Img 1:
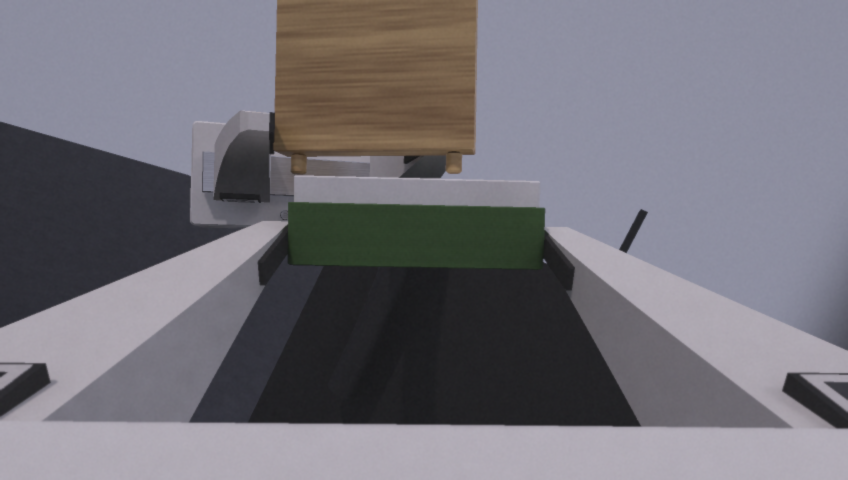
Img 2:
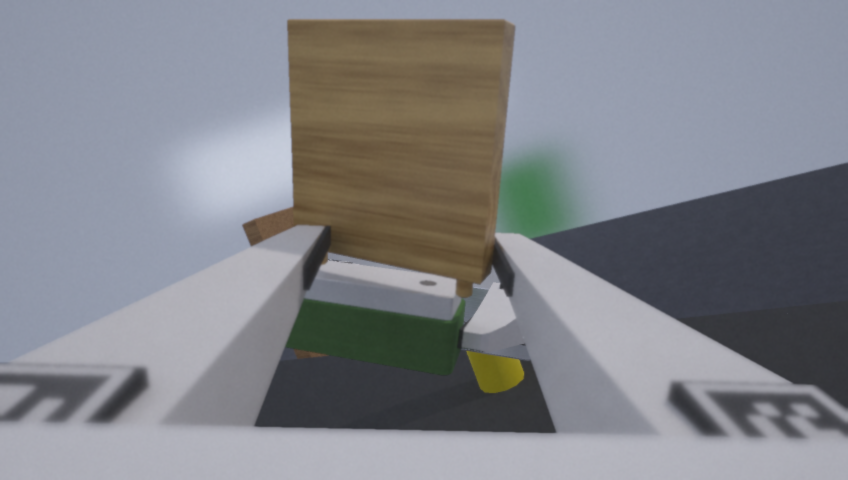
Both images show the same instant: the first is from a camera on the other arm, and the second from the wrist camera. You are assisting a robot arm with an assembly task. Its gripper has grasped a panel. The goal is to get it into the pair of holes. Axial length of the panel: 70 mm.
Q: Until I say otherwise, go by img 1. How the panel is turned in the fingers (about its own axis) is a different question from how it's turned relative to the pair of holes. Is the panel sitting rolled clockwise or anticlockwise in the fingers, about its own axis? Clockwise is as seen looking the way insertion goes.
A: Clockwise
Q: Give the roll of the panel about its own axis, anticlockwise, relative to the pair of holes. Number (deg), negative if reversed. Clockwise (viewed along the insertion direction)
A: -10.4
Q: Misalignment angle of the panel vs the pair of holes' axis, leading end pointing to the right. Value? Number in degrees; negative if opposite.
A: 0.0
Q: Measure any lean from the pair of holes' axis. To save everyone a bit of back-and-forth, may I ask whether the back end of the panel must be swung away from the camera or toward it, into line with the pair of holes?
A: Toward
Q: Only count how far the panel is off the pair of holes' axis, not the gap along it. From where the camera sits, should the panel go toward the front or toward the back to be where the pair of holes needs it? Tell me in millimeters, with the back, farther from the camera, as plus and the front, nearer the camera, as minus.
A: -7 mm
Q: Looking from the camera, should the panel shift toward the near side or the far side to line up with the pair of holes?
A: Near side
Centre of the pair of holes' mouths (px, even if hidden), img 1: (417, 180)
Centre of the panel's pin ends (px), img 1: (374, 173)
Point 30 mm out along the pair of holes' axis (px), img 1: (419, 73)
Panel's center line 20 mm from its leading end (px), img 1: (375, 107)
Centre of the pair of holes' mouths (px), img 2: (354, 272)
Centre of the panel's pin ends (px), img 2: (387, 278)
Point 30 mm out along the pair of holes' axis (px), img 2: (358, 178)
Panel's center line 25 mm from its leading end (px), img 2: (389, 196)
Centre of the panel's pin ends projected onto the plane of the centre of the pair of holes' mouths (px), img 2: (387, 284)
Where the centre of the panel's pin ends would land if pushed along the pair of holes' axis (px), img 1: (374, 180)
